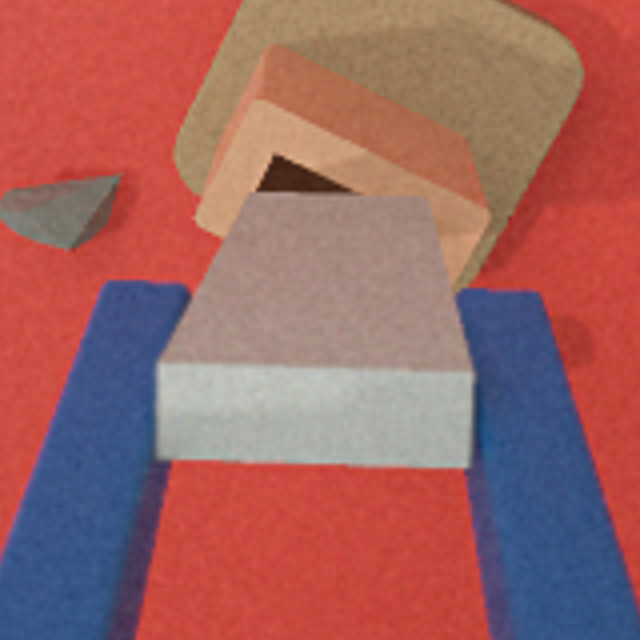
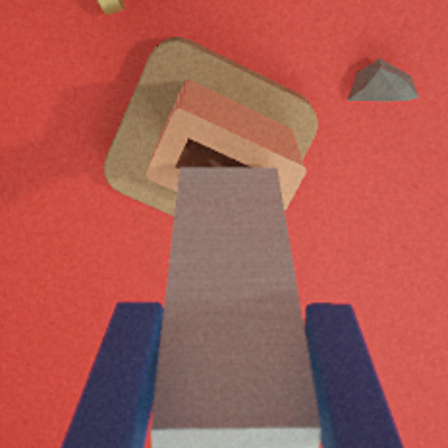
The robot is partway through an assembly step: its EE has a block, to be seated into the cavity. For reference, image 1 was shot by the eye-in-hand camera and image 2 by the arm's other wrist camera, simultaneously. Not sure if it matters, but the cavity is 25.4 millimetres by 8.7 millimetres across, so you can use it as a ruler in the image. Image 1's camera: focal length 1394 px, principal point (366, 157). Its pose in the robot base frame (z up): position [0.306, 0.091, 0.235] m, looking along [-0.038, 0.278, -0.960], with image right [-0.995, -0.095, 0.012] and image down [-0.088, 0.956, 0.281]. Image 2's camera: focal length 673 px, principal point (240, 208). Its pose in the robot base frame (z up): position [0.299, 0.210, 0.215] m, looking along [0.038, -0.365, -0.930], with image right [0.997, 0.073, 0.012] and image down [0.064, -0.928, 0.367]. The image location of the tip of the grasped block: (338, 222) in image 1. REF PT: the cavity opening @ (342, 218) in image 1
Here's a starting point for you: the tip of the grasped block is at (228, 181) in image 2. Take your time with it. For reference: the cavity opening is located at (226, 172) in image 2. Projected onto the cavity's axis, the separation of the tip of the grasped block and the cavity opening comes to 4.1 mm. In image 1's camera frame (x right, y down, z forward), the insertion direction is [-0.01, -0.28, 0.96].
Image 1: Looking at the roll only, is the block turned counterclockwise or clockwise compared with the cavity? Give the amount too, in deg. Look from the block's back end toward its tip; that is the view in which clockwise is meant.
25° counterclockwise
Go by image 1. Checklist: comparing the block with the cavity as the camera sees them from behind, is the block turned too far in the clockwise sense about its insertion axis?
No
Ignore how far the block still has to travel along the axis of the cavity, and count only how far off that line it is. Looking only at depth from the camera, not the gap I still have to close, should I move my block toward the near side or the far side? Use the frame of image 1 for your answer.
Toward the far side.
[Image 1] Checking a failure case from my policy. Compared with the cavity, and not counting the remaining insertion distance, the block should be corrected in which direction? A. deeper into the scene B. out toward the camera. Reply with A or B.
A
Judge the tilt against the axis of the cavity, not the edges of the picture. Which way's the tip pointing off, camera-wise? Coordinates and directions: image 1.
Away from the camera.
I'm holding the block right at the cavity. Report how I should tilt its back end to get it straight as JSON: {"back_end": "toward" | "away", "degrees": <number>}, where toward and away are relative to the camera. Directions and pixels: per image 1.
{"back_end": "away", "degrees": 8}
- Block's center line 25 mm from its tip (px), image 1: (333, 259)
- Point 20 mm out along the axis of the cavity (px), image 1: (341, 268)
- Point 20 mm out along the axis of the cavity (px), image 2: (225, 200)
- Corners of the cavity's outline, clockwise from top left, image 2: (188, 137), (277, 178), (262, 206), (174, 167)
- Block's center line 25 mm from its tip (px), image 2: (229, 233)
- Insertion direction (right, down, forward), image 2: [-0.01, -0.37, 0.93]
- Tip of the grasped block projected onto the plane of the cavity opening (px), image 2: (228, 175)
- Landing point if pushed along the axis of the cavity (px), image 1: (338, 212)
